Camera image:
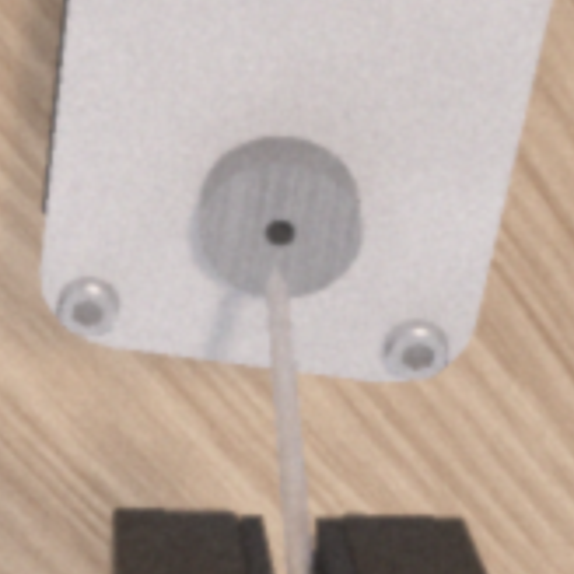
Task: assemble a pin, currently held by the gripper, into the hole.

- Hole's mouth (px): (280,232)
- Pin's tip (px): (275,269)
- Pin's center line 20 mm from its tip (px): (286,408)
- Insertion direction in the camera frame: [0.13, -0.45, 0.88]
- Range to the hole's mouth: 19.7 cm
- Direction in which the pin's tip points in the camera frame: [0.10, -0.47, 0.88]

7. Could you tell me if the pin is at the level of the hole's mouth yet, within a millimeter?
No
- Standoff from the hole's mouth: 8.9 mm
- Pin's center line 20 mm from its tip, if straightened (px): (280,404)
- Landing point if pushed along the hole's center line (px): (273,217)

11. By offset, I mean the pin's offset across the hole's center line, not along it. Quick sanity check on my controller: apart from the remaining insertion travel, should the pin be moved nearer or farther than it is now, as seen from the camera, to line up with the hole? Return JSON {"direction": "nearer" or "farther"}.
{"direction": "farther"}

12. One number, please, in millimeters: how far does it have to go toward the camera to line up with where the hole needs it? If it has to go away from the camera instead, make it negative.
-1.9 mm

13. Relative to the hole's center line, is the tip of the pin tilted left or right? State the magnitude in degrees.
1° left

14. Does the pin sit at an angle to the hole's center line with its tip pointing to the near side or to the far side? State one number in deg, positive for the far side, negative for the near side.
-1
